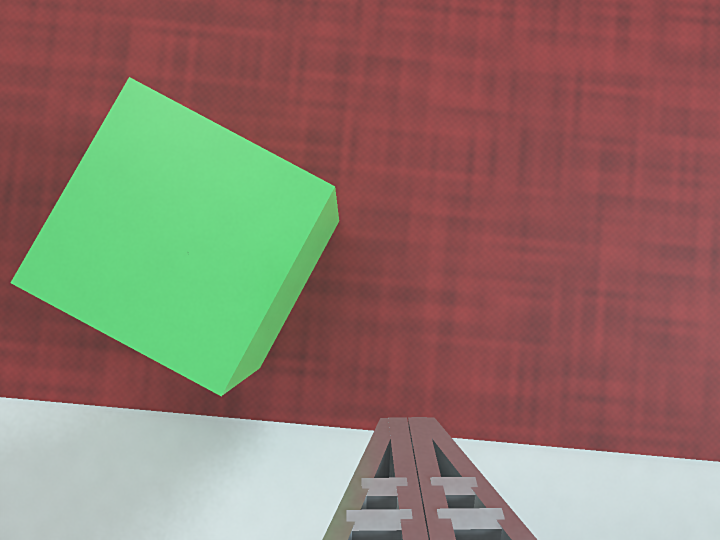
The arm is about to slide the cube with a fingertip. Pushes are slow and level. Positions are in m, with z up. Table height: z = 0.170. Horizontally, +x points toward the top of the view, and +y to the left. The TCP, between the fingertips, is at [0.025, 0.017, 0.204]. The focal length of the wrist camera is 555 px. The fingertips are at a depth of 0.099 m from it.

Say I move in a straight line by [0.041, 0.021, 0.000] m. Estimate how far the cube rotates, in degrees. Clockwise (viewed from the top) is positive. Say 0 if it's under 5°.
-19

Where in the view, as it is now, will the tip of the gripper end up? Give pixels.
[289, 221]

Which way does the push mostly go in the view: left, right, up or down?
up

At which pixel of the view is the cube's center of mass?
[205, 246]

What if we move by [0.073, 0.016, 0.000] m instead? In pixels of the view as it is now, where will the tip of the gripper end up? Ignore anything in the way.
[319, 49]

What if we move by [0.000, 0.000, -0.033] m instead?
[391, 411]

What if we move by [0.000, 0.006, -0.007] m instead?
[371, 439]

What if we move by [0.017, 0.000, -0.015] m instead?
[398, 345]

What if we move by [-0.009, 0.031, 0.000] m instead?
[232, 500]
